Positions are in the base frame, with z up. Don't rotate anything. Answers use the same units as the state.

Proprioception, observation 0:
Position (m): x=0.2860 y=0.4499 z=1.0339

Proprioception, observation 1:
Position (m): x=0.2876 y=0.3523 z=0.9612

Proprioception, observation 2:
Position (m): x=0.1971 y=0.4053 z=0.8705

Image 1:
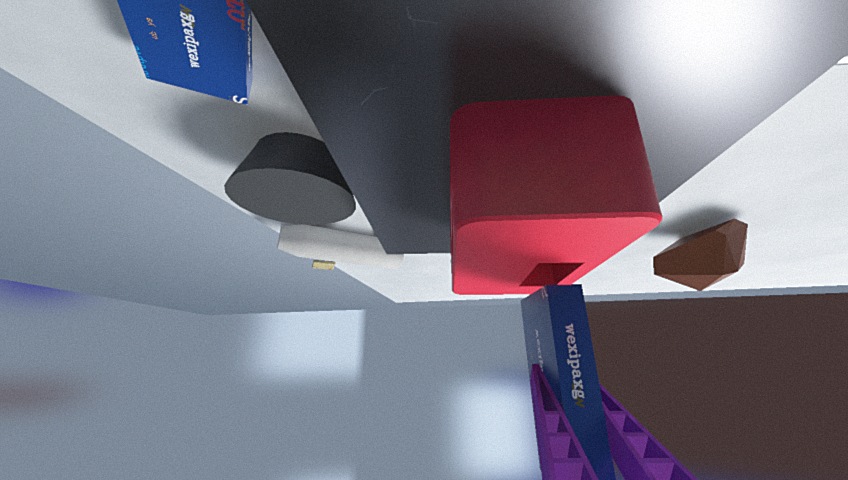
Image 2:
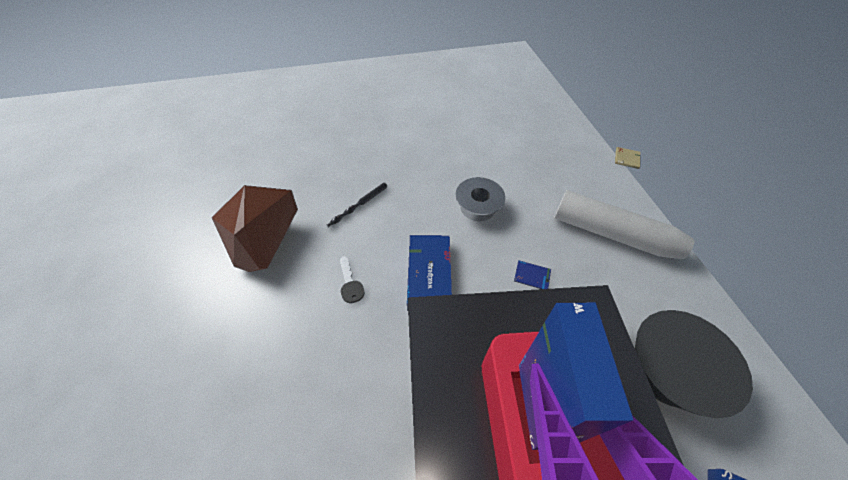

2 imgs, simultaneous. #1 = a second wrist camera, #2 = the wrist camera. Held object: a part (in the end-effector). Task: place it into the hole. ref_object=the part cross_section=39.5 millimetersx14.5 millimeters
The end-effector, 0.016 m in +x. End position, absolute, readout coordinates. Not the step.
x=0.2131 y=0.4053 z=0.8705
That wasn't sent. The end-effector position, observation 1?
x=0.2876 y=0.3523 z=0.9612
